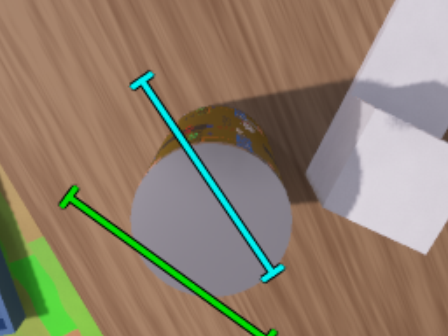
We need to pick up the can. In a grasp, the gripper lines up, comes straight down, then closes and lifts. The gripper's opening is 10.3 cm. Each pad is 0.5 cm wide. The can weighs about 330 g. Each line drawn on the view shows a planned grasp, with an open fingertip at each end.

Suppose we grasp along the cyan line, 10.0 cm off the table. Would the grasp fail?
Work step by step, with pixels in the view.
Open fingertips: [141, 80] and [272, 273]
Way in: clear.
The fingers overlap it by 2.2 cm from their tips.
Width at the pads: 6.5 cm
Once gripped, the pads press on it about 10° from head-on.
Weight: about 330 g
Center of mass: [214, 186], 0.6 cm horizontally from the middle of where it's gripped
The pads can hold that.
Answer: No.
